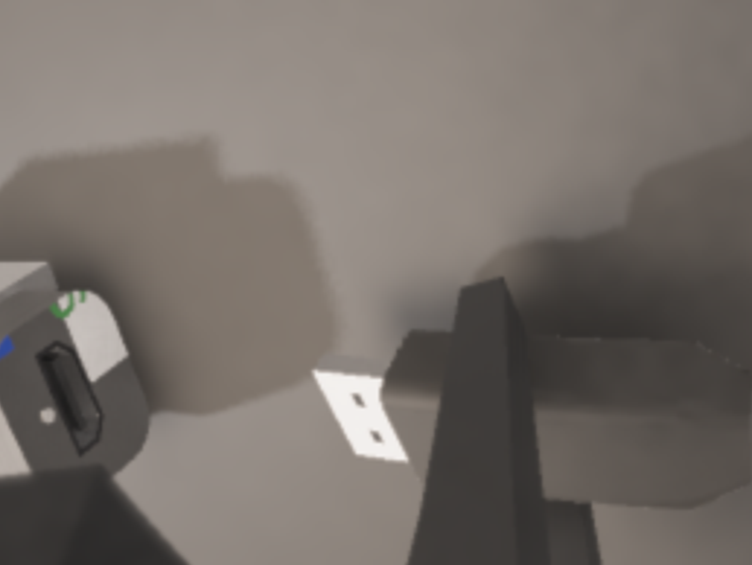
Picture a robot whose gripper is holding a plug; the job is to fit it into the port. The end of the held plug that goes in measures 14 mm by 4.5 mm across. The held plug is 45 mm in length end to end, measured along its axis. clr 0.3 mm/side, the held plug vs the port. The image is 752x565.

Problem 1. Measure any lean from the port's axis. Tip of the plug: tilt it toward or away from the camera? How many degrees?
Away, 3°
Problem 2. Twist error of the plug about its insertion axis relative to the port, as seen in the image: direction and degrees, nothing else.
counterclockwise 15°
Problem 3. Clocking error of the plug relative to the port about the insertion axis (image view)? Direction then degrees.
CCW 15 deg
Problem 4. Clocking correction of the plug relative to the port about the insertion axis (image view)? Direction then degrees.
CW 15 deg
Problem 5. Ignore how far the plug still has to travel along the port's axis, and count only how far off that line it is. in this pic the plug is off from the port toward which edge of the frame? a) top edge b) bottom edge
a
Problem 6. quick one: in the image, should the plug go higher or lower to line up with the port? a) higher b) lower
b
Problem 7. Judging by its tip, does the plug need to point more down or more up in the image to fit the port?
down
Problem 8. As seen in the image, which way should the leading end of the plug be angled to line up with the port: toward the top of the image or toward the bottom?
bottom
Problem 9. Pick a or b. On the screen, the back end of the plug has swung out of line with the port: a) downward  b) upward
a
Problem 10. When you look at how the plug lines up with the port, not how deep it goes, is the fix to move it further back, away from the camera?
No
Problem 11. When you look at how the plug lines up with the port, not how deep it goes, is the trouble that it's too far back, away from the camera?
Yes
